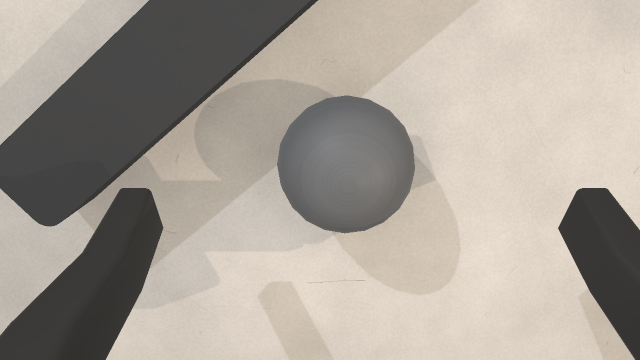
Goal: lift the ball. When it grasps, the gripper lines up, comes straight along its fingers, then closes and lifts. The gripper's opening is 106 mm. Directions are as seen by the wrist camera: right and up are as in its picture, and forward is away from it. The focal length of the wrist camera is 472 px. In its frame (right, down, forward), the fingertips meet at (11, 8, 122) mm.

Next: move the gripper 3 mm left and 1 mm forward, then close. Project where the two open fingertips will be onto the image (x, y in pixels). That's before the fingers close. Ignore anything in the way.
(145, 208) and (552, 208)

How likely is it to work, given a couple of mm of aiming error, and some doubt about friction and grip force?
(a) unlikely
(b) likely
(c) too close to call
a

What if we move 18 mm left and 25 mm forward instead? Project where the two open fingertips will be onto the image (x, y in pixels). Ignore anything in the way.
(127, 205) and (467, 205)

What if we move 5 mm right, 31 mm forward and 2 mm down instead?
(204, 209) and (531, 209)
